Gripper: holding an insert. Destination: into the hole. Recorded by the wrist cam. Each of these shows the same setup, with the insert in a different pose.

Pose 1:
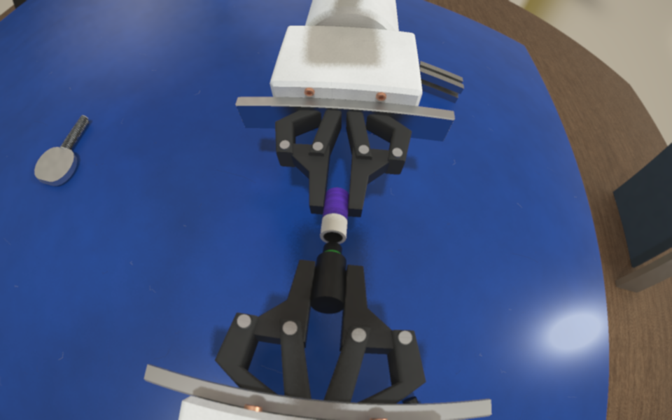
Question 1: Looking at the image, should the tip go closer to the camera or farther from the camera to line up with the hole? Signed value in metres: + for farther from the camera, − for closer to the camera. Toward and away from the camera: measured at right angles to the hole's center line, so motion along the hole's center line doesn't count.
-0.003

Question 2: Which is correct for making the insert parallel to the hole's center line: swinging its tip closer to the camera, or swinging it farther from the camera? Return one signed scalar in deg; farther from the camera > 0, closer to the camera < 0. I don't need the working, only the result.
-11

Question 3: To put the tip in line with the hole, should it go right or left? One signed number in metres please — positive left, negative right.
0.000

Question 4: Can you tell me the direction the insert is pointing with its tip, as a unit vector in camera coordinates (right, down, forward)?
[0.06, -0.65, 0.76]

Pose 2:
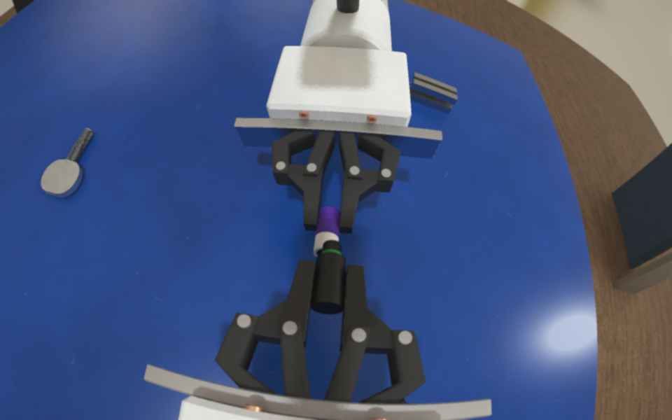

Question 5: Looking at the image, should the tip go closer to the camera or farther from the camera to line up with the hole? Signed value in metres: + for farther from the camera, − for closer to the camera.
0.012

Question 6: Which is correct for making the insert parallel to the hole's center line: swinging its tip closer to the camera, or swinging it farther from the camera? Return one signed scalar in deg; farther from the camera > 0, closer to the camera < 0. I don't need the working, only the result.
-2

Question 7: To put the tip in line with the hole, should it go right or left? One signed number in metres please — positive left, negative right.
0.003

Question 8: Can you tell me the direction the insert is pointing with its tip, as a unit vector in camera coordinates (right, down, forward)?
[0.06, -0.76, 0.65]
